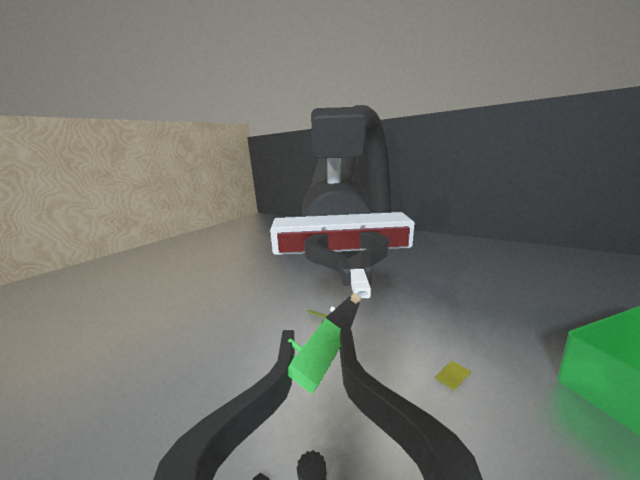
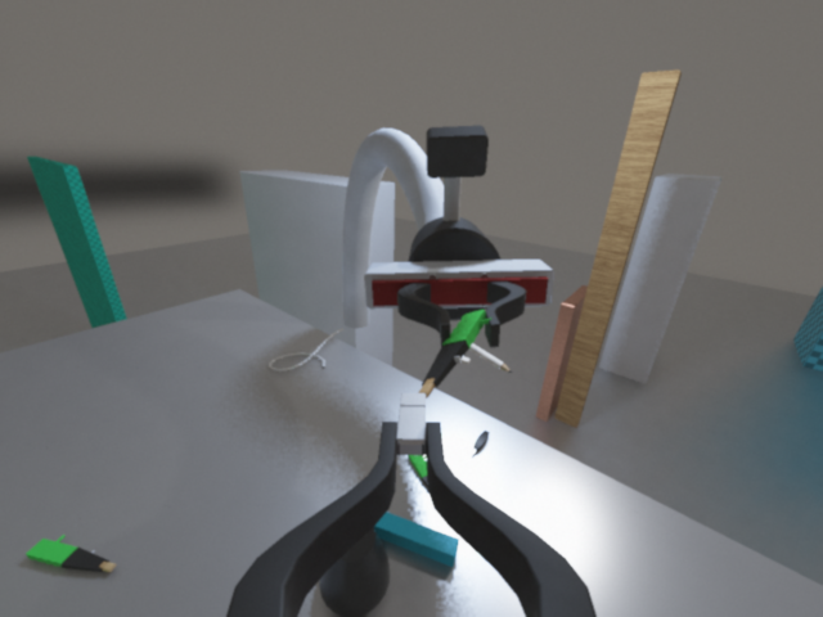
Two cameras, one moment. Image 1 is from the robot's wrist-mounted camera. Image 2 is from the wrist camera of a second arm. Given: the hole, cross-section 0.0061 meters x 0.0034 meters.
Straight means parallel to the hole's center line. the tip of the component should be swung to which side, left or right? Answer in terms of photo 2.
right
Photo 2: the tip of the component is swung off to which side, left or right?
left
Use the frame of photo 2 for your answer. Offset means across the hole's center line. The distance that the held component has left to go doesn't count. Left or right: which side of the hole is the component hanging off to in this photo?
right
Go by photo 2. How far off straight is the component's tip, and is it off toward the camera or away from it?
8°, away from the camera
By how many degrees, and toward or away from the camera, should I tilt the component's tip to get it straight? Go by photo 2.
8 degrees, toward the camera.
